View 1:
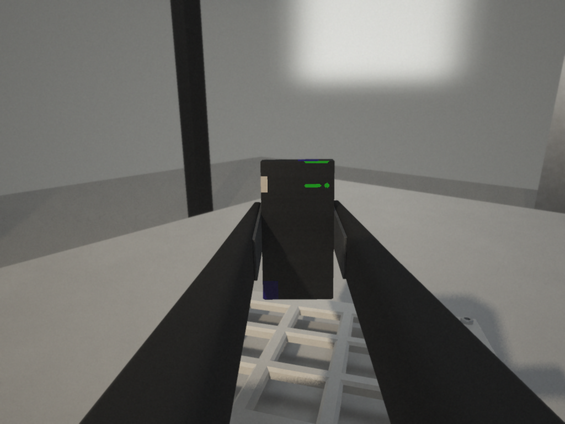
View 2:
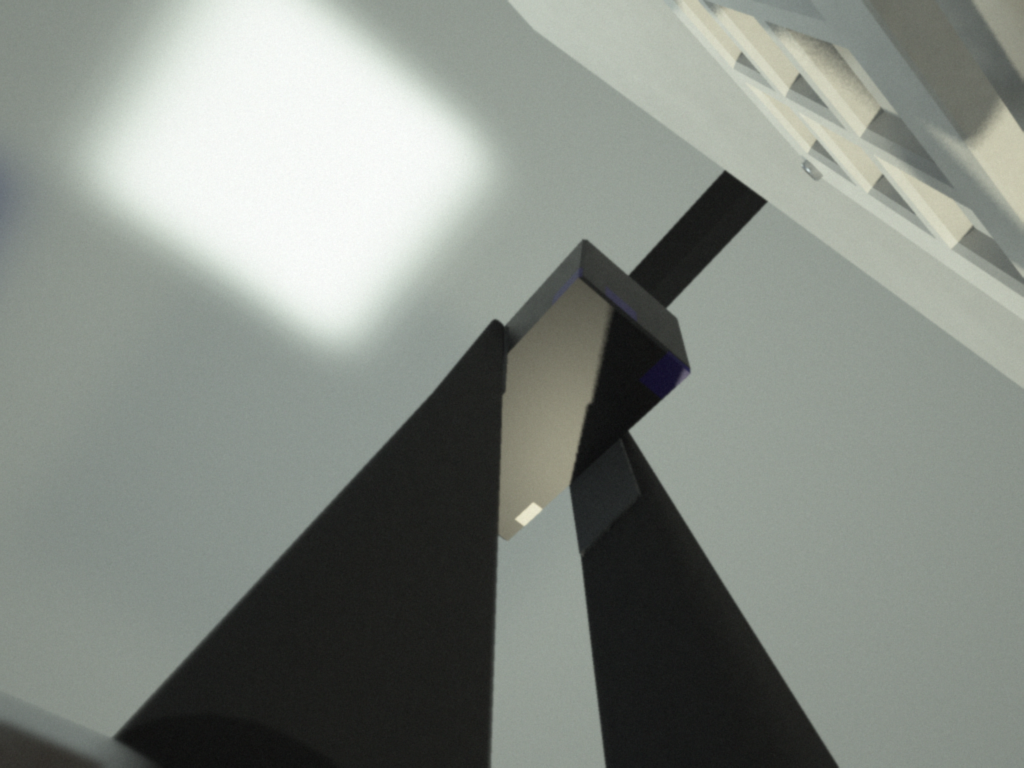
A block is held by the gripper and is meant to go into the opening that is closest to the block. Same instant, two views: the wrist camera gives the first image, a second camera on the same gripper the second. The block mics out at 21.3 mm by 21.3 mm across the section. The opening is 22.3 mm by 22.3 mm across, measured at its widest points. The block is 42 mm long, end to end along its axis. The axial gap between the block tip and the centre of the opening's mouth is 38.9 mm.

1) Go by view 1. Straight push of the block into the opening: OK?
Not yet. Swing the block's tail end 2° to the right, pivoting on its tip. Turn it 14° clockwise, as seen from its tail end. Move the block 1.3 mm to the left. Then slide it straight in.
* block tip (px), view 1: [297, 287]
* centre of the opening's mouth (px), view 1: [289, 392]
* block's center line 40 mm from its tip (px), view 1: [296, 166]
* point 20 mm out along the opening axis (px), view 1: [291, 339]
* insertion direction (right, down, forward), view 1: [-0.02, 0.98, 0.17]
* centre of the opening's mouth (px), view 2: [854, 100]
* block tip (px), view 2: [635, 299]
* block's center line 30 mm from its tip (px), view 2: [511, 425]
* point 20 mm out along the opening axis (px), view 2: [737, 212]
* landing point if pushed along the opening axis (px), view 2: [849, 93]
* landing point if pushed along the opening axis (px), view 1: [293, 392]
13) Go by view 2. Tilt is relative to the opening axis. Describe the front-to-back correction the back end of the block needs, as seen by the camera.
Leaning toward the camera
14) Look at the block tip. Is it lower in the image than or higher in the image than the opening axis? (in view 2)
higher
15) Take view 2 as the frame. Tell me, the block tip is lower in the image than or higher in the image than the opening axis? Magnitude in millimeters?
higher, 1.2 mm
